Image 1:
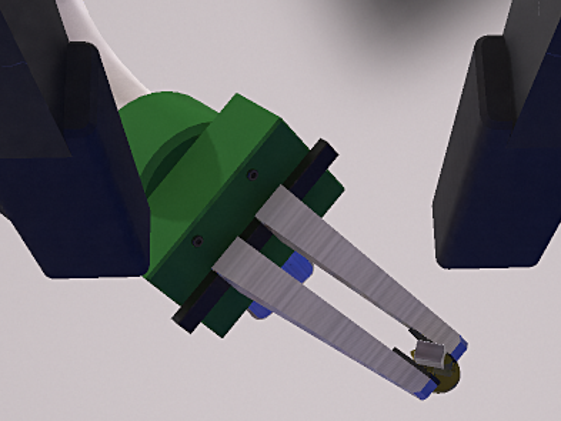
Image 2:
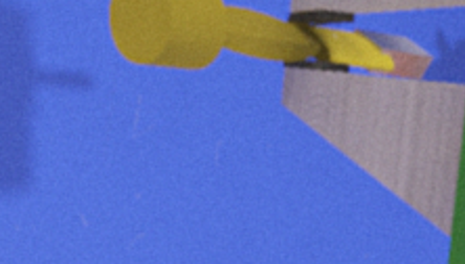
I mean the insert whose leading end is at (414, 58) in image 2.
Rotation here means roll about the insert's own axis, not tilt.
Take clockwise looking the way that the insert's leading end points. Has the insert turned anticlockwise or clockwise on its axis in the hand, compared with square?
Clockwise

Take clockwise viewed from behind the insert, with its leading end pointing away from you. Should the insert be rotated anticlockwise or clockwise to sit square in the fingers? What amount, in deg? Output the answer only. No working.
Anticlockwise, 27.4 deg

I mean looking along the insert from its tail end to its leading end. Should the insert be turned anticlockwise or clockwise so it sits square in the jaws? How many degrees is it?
Anticlockwise, 27.4 deg
